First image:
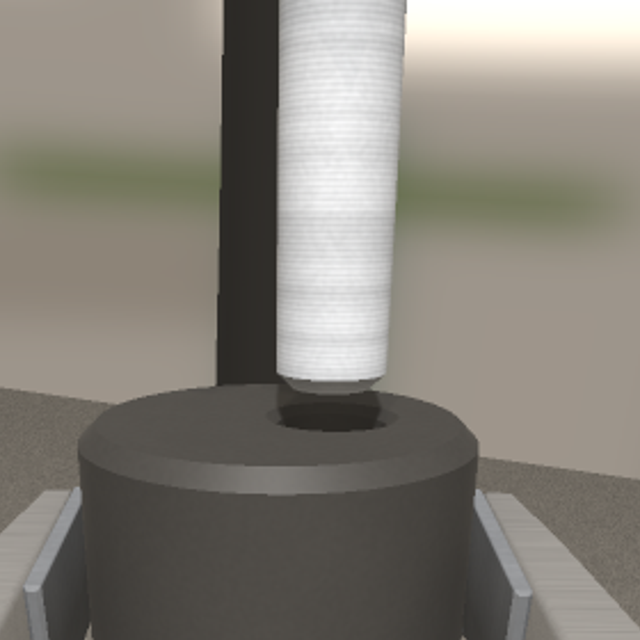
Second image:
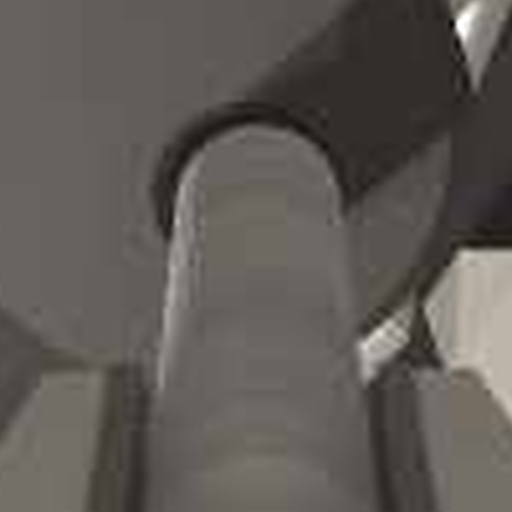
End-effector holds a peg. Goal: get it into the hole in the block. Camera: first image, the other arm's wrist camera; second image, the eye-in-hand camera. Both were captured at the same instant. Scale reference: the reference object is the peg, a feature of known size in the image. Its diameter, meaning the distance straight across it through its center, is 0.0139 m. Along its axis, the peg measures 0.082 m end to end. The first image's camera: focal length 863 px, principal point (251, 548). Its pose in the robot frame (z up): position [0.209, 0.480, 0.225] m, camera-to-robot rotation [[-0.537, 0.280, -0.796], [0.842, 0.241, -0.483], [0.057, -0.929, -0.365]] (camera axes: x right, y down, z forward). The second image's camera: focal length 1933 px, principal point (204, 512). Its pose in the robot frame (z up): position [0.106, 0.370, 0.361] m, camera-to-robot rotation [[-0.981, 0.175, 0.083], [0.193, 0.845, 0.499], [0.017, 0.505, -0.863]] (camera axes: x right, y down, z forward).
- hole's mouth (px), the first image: (331, 416)
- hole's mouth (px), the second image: (247, 195)
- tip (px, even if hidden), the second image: (258, 197)
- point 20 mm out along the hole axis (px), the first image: (336, 249)
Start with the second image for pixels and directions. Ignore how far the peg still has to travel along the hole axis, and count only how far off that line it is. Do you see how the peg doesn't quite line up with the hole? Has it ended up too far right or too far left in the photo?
It's ended up too far right.
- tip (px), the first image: (330, 386)
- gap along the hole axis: 3.4 mm
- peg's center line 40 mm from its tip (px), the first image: (342, 23)
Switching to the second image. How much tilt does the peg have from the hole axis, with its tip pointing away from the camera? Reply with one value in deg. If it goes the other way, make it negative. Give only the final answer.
0
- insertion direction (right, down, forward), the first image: [0.00, 0.93, 0.36]
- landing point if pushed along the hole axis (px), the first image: (329, 413)
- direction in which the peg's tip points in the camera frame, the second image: [0.02, -0.47, 0.88]
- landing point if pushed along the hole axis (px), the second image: (258, 184)
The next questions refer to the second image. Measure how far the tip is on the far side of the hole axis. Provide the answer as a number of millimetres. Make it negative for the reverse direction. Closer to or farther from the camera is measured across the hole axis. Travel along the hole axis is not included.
-1.0
